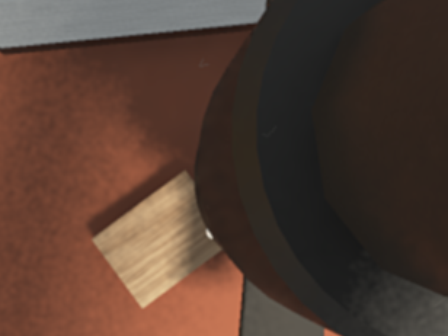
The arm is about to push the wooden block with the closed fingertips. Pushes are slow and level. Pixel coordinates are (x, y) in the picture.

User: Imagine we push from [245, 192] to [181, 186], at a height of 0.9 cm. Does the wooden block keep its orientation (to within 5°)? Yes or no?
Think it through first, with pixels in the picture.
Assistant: In the picture, it goes mostly left.
The center of mass is at [162, 238].
The push's line passes above the center of mass.
Pushing left, above the center of mass, turns it counterclockwise.
Answer: No
